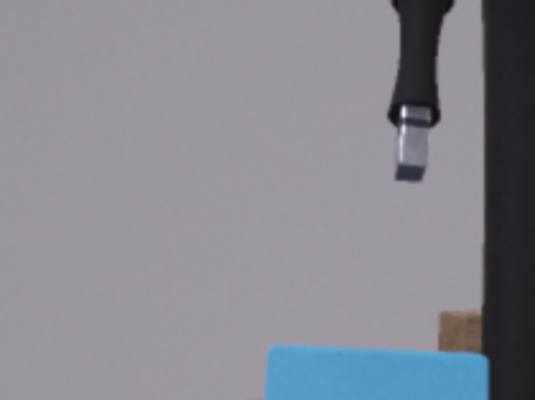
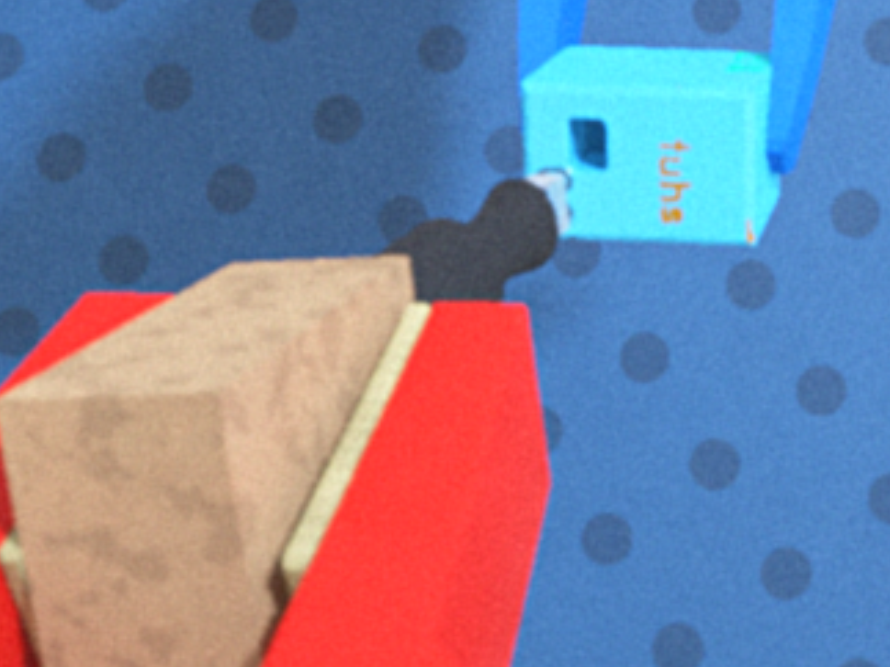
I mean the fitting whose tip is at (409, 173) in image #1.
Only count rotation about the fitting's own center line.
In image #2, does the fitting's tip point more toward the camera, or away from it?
Away

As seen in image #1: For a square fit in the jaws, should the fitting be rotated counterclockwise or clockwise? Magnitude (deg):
5 degrees counterclockwise
